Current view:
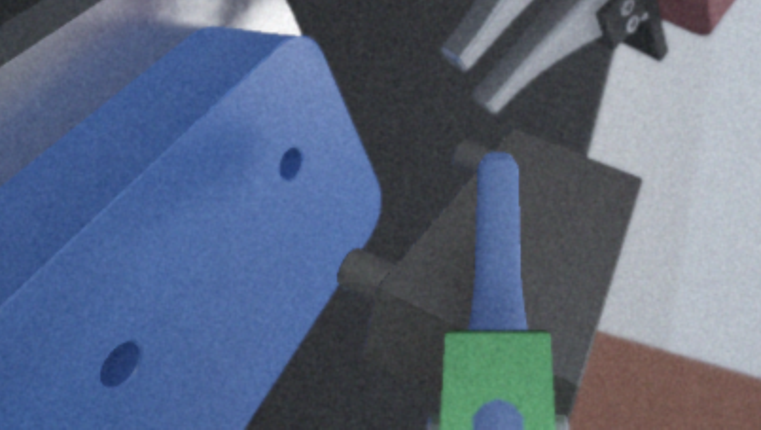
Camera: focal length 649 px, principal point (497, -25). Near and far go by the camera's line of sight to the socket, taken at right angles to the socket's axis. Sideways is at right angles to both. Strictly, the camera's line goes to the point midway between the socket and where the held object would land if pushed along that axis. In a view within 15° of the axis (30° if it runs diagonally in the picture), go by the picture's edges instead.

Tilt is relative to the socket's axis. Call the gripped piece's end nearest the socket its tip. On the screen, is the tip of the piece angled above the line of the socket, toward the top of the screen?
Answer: Yes
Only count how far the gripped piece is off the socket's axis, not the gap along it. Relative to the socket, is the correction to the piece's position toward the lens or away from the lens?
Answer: Toward the lens
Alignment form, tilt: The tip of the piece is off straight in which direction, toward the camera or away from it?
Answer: The tip is off straight by 14° toward the camera.
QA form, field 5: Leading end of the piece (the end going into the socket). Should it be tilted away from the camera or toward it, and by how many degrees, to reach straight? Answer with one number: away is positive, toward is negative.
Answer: 14°
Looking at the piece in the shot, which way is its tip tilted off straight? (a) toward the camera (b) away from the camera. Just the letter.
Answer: a
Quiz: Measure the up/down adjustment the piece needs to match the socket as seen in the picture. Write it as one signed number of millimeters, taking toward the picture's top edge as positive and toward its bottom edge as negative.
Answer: -16.5 mm
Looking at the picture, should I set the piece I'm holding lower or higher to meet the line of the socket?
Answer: lower
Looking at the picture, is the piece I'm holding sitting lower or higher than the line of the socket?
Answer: higher
